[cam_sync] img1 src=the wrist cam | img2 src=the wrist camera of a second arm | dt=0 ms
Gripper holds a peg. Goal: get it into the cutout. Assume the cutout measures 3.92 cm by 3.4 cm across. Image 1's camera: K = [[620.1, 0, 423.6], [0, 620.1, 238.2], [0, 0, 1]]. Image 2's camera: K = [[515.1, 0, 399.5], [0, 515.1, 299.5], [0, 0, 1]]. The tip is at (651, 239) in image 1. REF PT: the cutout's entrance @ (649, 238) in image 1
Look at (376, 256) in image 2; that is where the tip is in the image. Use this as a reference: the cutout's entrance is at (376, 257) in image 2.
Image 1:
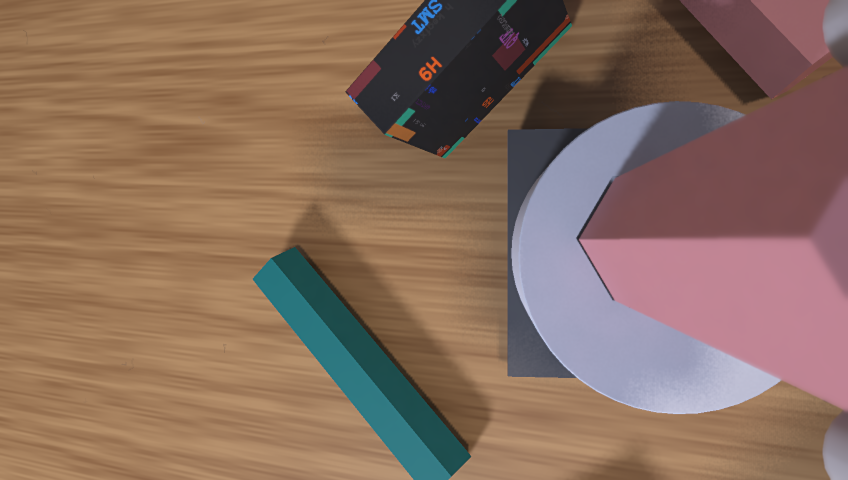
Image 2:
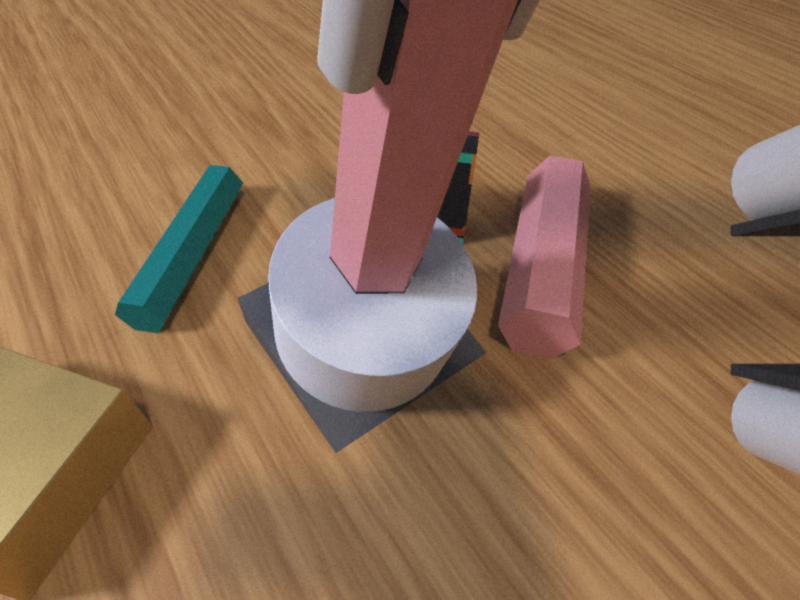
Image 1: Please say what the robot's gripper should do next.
It's lined up and straight, so guide it straight in.
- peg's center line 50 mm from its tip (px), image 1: (721, 239)
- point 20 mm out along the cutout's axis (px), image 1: (671, 238)
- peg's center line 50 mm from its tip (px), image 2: (396, 172)
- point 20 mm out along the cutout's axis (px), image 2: (383, 229)
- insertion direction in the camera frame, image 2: [-0.16, 0.47, 0.87]
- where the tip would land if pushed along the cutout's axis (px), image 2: (376, 258)
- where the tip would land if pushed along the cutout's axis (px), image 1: (650, 239)
